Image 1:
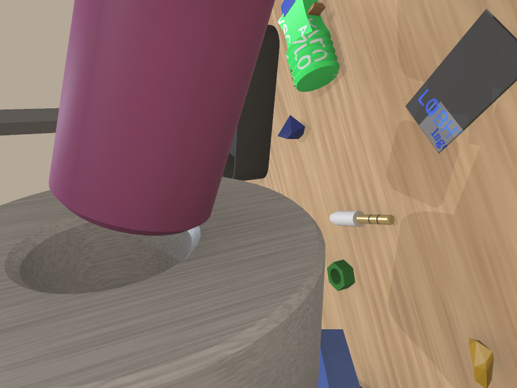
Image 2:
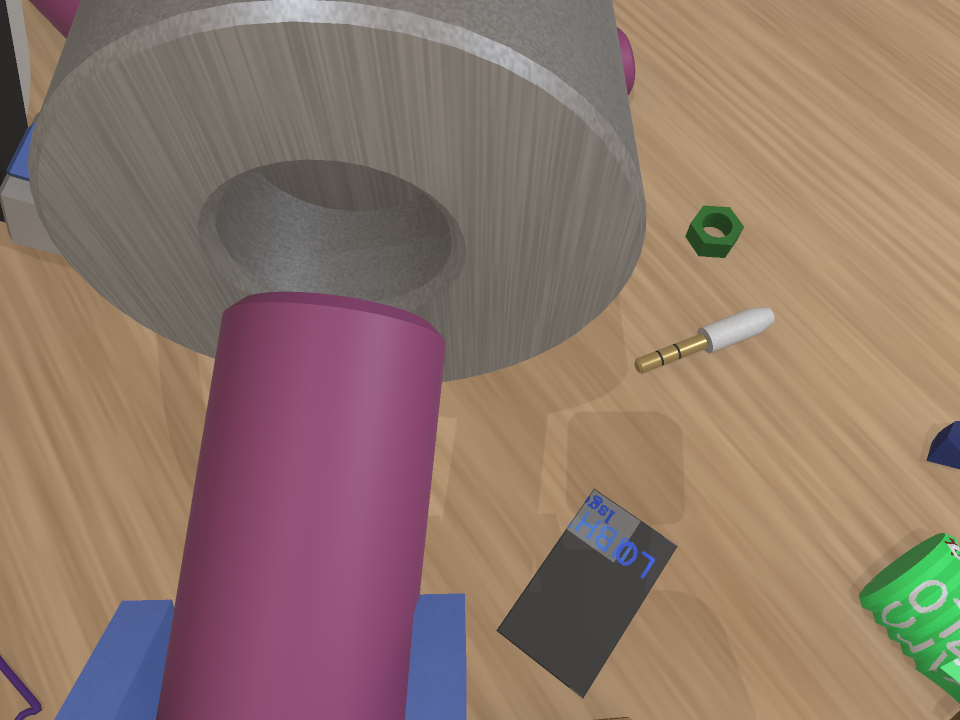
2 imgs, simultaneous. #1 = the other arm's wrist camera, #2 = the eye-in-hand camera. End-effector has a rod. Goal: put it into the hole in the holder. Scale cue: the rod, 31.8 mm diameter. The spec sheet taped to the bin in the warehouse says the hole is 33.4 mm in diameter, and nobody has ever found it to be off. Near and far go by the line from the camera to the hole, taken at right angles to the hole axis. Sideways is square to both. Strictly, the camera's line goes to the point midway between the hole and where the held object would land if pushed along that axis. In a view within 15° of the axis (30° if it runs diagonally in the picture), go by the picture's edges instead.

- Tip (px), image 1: (134, 201)
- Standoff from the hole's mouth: 7.6 mm
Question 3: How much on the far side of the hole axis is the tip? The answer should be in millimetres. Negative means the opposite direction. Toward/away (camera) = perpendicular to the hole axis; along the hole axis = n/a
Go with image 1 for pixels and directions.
0.4
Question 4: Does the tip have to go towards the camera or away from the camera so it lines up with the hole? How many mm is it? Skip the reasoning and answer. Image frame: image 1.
Towards, 0.4 mm
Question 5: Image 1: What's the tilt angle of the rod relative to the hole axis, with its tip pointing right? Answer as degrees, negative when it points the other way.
-18
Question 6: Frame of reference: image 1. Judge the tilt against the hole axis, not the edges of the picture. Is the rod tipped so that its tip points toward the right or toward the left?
Its tip points toward the left.
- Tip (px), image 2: (339, 319)
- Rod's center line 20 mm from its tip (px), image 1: (155, 107)
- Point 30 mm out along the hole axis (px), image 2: (318, 449)
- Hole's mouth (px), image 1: (109, 240)
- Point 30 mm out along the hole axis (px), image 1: (84, 91)
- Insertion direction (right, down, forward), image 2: [-0.02, -0.89, 0.46]
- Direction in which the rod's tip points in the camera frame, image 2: [0.09, -0.98, 0.18]
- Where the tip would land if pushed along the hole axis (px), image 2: (342, 275)
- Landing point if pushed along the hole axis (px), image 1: (138, 234)
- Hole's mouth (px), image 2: (335, 252)
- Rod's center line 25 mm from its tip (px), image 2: (316, 492)
